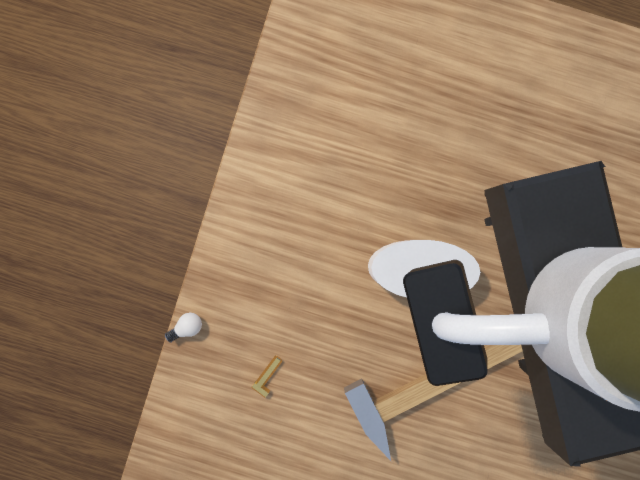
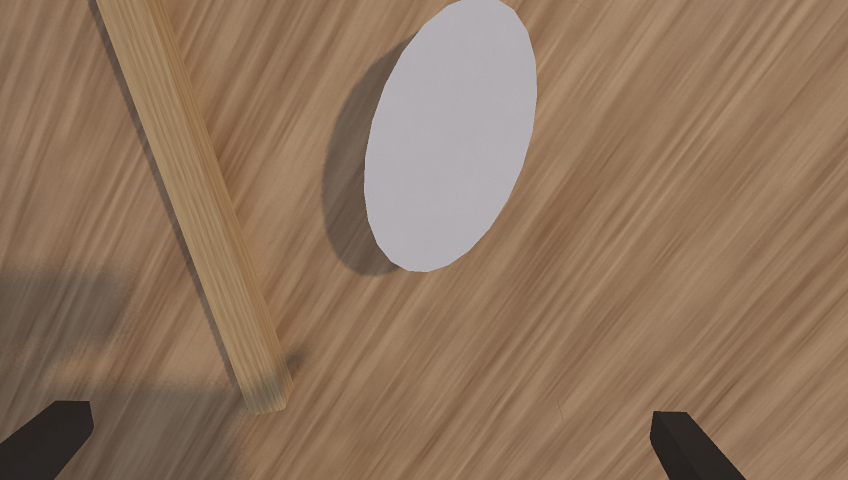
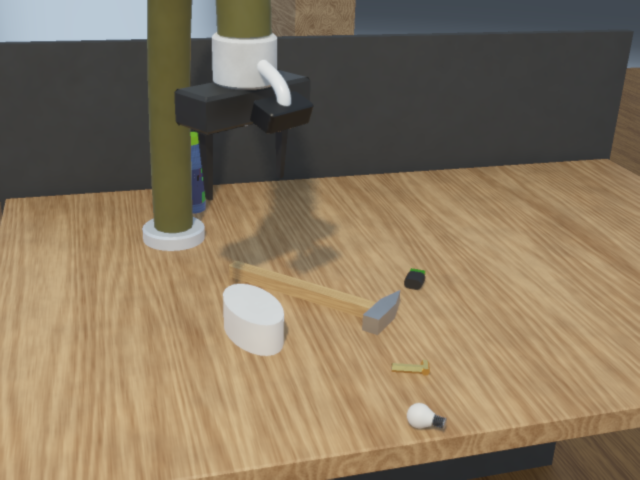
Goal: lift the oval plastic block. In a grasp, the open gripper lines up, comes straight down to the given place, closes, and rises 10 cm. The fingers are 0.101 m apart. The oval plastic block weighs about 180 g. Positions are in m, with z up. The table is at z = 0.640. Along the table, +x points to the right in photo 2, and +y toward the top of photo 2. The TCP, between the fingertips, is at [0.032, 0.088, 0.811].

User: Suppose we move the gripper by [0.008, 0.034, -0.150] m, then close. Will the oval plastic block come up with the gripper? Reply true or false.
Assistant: true
